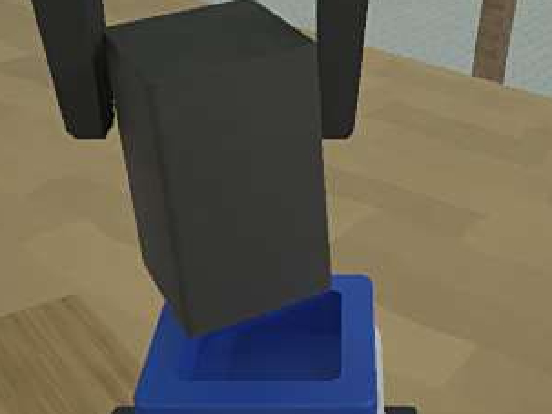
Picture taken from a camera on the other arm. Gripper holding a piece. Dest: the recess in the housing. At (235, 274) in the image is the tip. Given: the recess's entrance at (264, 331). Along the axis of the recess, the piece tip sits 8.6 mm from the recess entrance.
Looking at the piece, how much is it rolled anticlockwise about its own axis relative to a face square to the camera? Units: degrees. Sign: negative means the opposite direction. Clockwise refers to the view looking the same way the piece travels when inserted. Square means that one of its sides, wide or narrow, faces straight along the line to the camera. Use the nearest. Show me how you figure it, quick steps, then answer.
Across its tip, its midline runs from (163, 298) to (302, 252)
Square to the camera, that would run from (159, 285) to (309, 263)
So it's rolled about 18° anticlockwise
Answer: 18

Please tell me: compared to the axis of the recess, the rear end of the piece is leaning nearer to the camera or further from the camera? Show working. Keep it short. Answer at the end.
Tip at (235, 274)
30 mm back along its center line: (212, 98)
If it were straight, that would be at (224, 92)
The difference has a component of 4.7 px nearer to the camera
At about 2.49 px/mm, that's 4.7 / 2.49 = 1.9 mm
Its rear end leans asin(1.9 / 30) = 4° that way, so its tip points further from the camera
Answer: nearer

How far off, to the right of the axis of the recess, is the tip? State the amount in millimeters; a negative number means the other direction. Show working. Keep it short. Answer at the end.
Tip at (235, 274), recess at (264, 331)
Gap along the axis ≈ 8.6 mm
Pushed straight in, it lands at (238, 320)
Its miss has a component of 25.6 px to the left
Scale that way ≈ 6.39 px/mm
Offset = 25.6 / 6.39 = 4.0 mm
Answer: -4.0

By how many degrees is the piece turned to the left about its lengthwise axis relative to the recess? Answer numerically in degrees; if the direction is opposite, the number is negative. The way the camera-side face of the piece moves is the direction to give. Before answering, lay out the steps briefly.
Across its tip, its midline runs from (163, 298) to (302, 252)
Matched to the recess, that would run from (160, 277) to (309, 271)
So it's rolled about 28° to the right
Answer: -28

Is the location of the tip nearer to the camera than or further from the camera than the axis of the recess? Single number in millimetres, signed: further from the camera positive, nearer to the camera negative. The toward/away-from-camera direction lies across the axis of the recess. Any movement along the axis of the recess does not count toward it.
3.6

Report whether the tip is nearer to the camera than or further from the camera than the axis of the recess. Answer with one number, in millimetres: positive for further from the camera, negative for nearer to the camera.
3.6

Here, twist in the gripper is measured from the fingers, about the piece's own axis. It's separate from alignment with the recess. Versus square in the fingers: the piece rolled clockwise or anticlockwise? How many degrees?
28° anticlockwise

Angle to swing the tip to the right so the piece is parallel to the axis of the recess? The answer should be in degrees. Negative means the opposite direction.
-3

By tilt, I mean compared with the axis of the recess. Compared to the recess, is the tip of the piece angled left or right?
Right.

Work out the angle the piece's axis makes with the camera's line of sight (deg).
55

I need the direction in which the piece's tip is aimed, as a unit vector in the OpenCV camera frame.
[0.04, 0.88, 0.47]

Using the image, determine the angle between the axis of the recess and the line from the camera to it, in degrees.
55

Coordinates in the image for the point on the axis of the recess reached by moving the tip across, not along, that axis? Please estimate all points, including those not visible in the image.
(262, 285)
